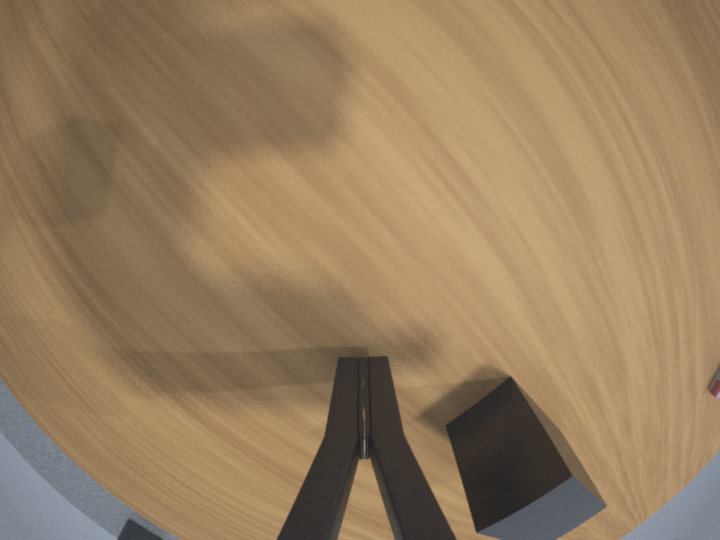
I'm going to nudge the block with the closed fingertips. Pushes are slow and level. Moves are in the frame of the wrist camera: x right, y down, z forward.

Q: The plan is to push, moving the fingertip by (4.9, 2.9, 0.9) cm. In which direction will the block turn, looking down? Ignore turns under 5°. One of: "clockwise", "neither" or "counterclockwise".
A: neither

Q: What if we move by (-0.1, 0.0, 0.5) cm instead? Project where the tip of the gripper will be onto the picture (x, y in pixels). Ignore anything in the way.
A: (359, 366)

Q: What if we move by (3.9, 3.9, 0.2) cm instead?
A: (464, 457)
